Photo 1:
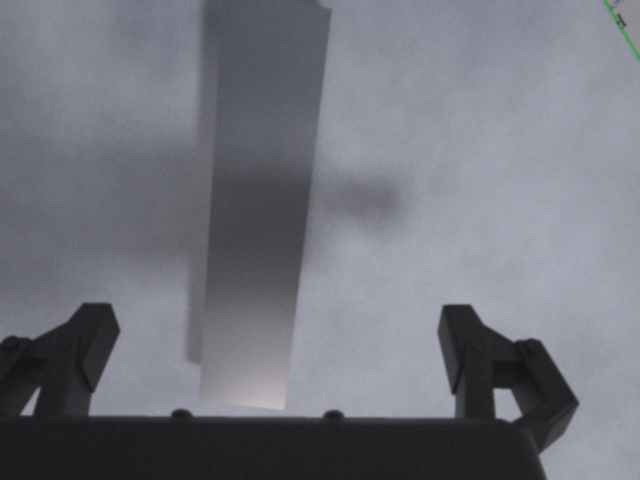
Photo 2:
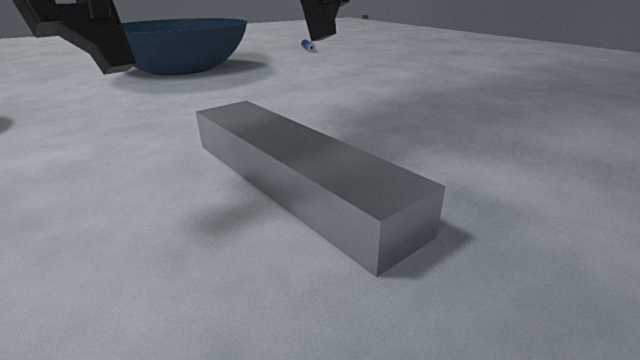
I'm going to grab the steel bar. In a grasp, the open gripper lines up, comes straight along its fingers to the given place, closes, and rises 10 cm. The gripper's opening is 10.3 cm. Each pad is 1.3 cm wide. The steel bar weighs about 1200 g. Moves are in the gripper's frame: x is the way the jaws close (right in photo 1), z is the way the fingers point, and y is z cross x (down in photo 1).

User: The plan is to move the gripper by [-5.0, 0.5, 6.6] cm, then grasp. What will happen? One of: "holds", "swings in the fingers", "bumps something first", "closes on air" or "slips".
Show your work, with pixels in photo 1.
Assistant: Open fingertips: [51, 212] and [292, 212]
Their height above the table: 0.7 cm
Way in: a finger hits the steel bar at [302, 257].
Answer: bumps something first

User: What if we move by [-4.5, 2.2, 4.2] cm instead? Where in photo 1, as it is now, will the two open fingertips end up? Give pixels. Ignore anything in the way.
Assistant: [55, 279] and [305, 280]

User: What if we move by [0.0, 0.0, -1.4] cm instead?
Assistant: [100, 352] and [448, 354]
